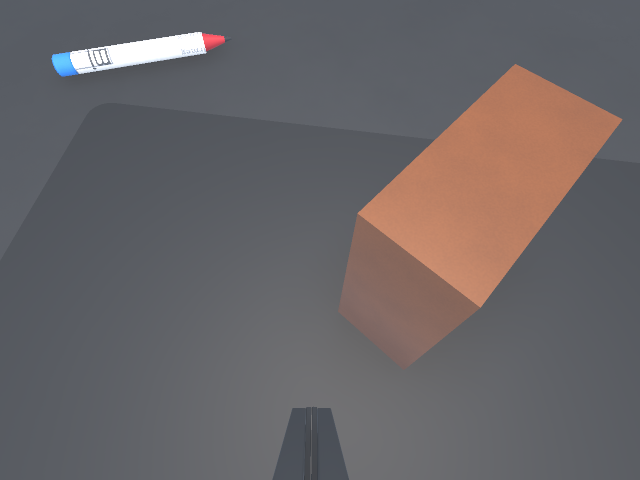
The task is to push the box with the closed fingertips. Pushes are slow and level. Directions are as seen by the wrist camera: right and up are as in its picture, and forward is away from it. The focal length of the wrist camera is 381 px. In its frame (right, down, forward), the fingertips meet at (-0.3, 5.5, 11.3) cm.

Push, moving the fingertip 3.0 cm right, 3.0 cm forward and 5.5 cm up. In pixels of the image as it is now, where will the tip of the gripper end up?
(393, 238)

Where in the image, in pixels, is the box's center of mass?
(453, 233)

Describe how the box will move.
It slides, and turns clockwise by about 10° (seen from above).
